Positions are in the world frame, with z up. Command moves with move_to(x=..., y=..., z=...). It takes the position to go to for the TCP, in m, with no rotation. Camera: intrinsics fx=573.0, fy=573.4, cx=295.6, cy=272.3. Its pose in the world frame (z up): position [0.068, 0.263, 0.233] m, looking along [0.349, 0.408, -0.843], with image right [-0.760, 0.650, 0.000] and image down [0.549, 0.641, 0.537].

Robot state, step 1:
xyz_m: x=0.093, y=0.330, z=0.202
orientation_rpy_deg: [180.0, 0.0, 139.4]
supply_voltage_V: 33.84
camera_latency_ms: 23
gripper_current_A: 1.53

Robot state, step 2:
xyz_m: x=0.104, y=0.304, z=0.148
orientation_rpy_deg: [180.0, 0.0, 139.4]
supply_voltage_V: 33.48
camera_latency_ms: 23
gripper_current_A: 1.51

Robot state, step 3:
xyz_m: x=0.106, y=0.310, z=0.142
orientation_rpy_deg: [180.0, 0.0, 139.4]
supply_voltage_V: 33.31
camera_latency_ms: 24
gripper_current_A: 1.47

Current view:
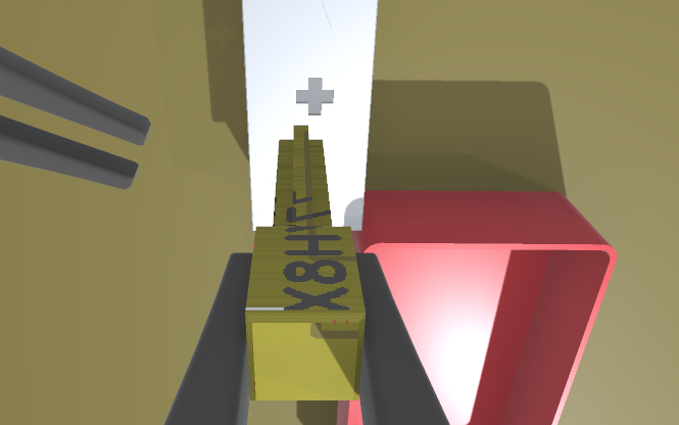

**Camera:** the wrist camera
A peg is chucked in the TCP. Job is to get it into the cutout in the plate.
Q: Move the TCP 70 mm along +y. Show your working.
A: Now at x=0.106, y=0.310, z=0.142
Move by x=0.000, y=0.070, z=0.000
x: 0.106 + 0.000 = 0.106
y: 0.310 + 0.070 = 0.380
z: 0.142 + 0.000 = 0.142
Answer: move_to(x=0.106, y=0.380, z=0.142)

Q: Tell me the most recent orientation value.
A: [180.0, 0.0, 139.4]

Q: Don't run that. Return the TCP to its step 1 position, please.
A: move_to(x=0.093, y=0.330, z=0.202)
